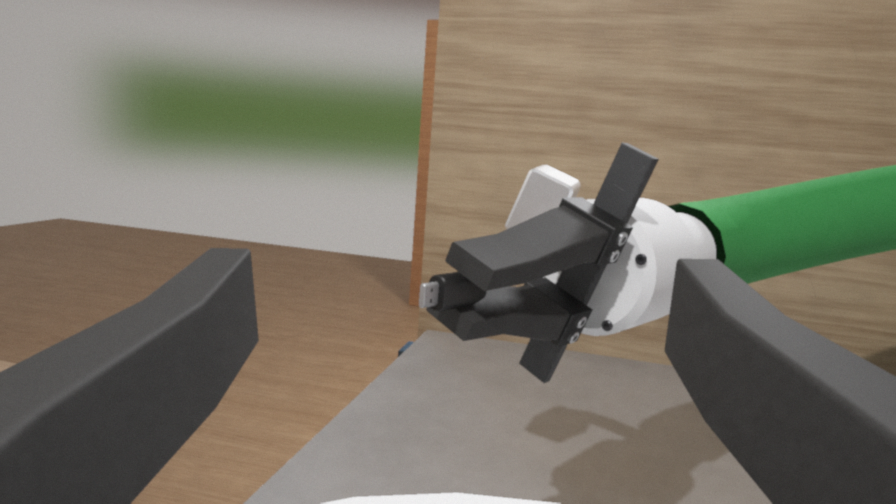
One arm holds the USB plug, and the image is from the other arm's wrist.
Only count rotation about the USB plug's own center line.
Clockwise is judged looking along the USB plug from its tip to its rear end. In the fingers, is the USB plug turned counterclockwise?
yes
